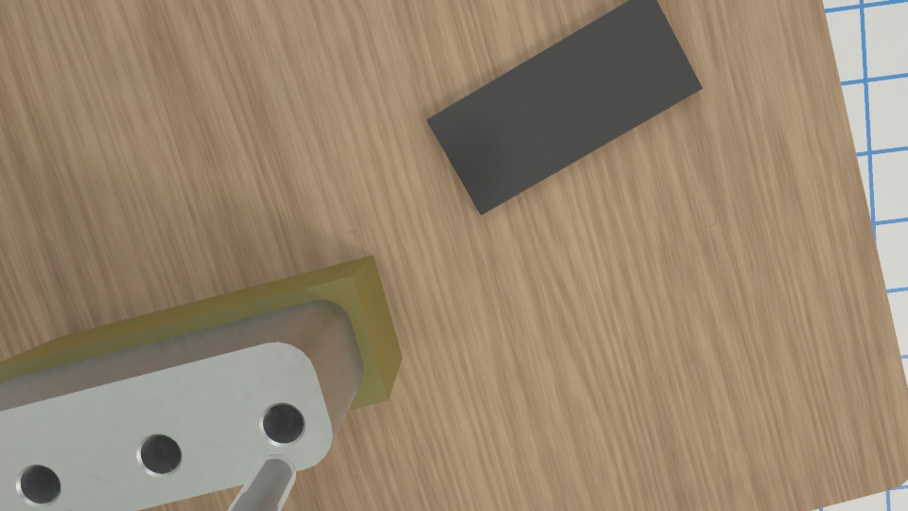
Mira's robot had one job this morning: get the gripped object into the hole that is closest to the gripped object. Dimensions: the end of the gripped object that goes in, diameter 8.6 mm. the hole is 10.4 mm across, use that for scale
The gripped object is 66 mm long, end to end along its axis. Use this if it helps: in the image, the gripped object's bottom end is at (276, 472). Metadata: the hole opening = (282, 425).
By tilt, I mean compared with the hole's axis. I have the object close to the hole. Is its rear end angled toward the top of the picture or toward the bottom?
Top
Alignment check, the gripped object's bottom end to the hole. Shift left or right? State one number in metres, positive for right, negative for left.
-0.0066
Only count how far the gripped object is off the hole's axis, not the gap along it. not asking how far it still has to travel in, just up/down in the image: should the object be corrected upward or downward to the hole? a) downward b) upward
a
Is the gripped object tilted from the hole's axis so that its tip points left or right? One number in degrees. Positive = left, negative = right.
4
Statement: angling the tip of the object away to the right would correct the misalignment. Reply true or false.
true
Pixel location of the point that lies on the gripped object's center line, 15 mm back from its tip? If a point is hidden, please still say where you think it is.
(260, 501)
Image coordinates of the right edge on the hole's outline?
(302, 425)
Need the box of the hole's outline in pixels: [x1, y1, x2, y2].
[262, 405, 302, 444]
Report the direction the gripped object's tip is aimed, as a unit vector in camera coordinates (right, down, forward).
[-0.06, -0.04, 1.00]
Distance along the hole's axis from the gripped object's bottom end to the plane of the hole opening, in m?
0.0291 m
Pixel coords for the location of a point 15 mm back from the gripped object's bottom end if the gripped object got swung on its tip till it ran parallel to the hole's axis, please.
(254, 508)
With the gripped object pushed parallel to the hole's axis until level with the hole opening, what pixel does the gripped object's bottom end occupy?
(308, 421)
